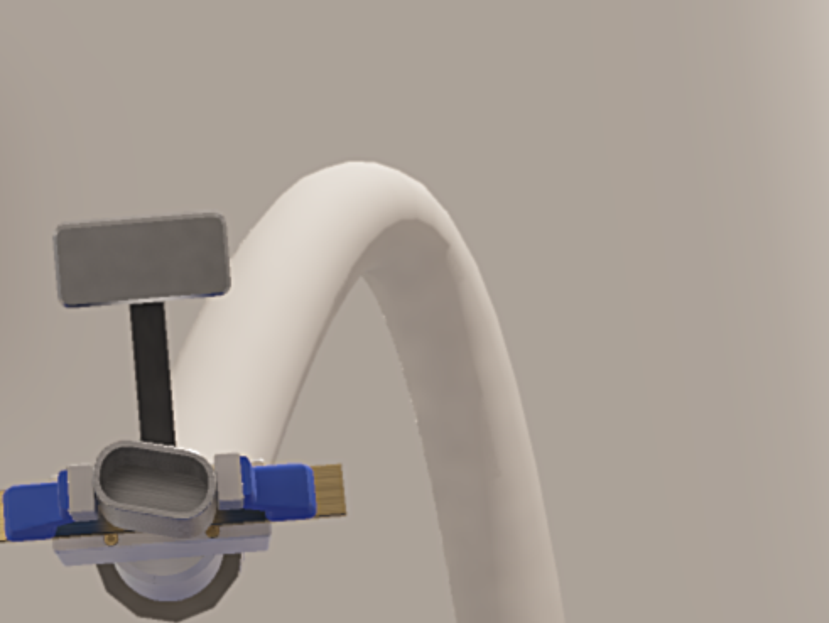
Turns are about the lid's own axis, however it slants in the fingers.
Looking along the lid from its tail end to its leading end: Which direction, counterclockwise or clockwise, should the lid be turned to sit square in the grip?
clockwise
